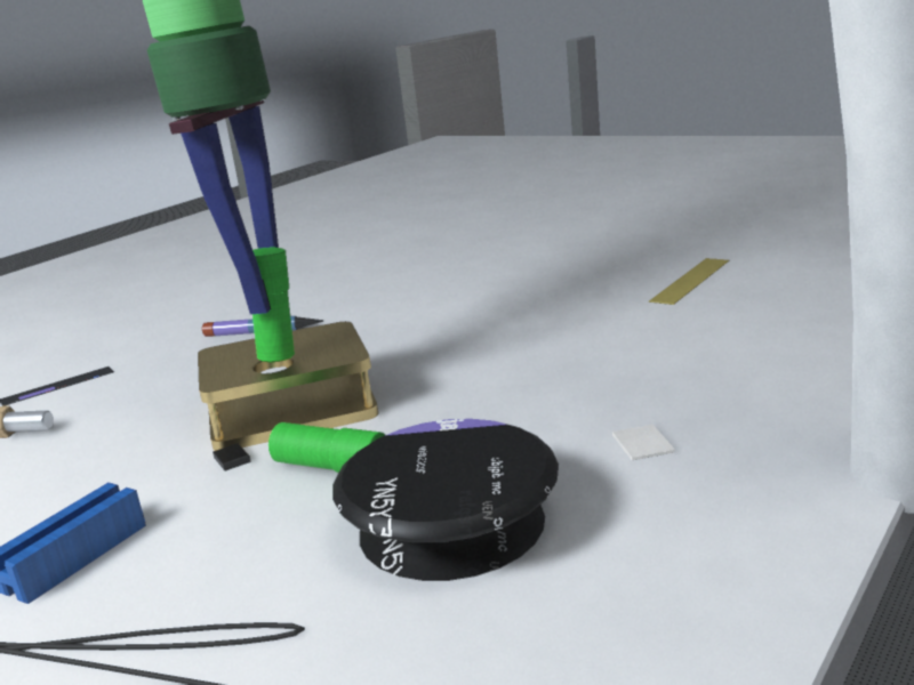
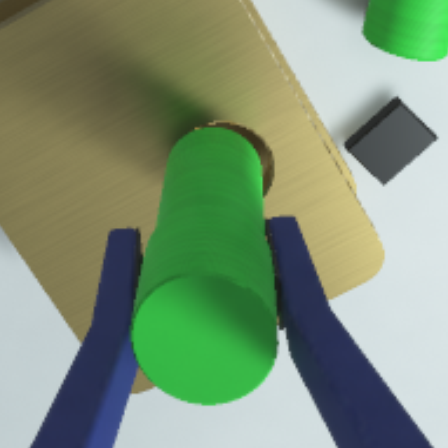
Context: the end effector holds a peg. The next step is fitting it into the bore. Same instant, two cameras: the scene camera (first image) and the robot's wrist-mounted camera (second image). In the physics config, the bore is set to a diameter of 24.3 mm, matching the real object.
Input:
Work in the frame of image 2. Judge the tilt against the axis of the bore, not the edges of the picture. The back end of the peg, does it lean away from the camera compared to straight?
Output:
No

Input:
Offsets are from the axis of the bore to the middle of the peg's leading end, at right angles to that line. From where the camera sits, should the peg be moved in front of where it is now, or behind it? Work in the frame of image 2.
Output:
behind

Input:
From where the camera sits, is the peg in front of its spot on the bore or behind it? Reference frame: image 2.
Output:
in front
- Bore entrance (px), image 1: (272, 364)
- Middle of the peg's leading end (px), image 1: (276, 357)
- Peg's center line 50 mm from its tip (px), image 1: (267, 278)
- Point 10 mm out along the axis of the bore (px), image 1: (269, 349)
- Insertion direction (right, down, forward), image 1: [0.11, 0.93, 0.36]
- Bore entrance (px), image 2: (222, 169)
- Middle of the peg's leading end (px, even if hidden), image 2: (214, 169)
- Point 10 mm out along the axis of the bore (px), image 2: (225, 189)
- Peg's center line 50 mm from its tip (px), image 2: (206, 286)
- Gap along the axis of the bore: 4.0 mm
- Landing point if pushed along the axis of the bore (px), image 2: (213, 162)
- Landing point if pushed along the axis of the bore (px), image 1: (277, 363)
